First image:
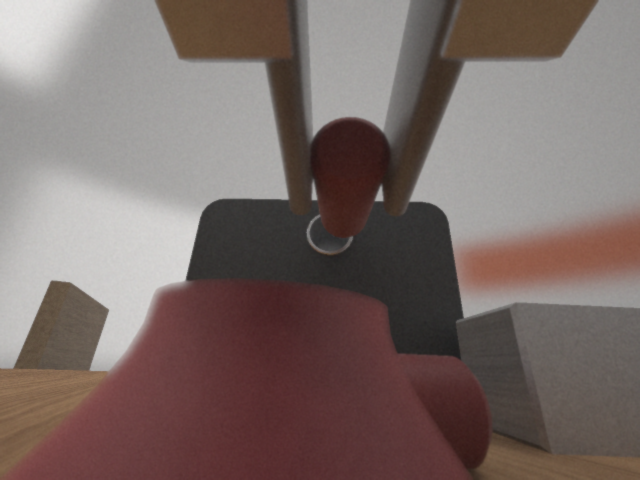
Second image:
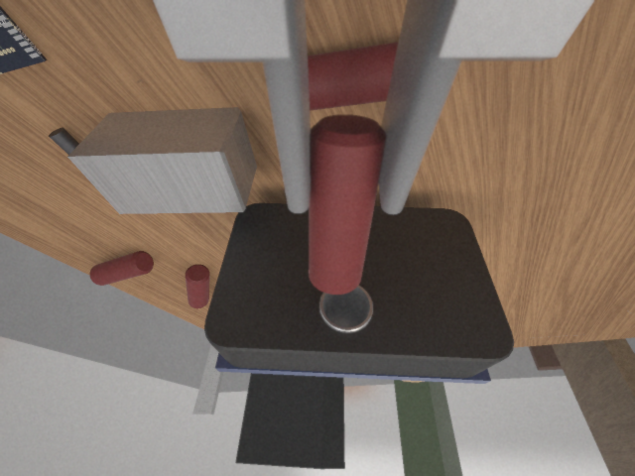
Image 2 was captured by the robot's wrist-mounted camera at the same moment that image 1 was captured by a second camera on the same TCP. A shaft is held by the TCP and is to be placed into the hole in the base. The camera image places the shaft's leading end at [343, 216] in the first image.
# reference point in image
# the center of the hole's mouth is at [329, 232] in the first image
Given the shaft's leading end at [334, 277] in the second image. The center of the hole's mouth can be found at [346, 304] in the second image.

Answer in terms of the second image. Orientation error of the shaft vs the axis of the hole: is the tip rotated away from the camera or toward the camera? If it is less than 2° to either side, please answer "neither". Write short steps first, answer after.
If it were straight, the shaft would be seen about 30° from end-on
It's seen about 42° from end-on
Its rear end leans 42 - 30 = 12° away from the camera, so its tip points toward the camera
So: Toward
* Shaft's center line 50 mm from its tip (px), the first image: [349, 155]
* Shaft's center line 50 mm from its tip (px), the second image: [347, 136]
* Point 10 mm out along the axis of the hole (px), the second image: [348, 293]
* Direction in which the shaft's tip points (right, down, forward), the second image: [-0.02, 0.77, 0.64]
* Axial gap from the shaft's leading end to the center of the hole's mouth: 18.2 mm
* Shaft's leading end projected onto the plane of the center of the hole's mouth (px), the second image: [332, 300]
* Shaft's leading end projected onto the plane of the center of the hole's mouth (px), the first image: [342, 235]
